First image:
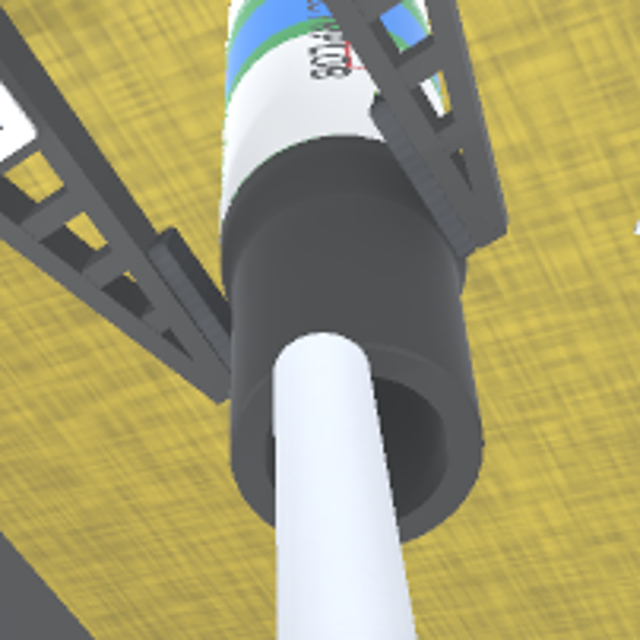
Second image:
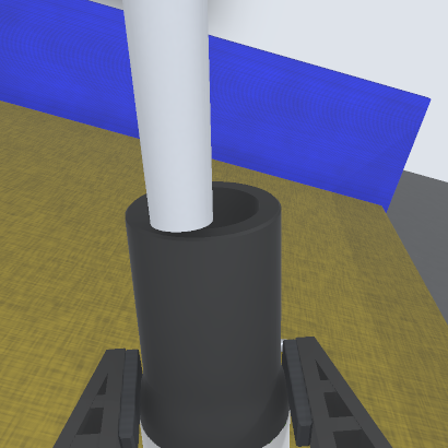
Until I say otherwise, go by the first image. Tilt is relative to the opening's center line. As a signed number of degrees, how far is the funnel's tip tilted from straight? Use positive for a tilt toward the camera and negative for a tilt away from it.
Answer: +2°

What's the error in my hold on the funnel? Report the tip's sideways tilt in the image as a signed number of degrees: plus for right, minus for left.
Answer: -2°

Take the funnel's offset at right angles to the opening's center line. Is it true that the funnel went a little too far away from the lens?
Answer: No

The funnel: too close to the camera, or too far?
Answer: Too close

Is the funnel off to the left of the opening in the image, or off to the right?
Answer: It's off to the left.
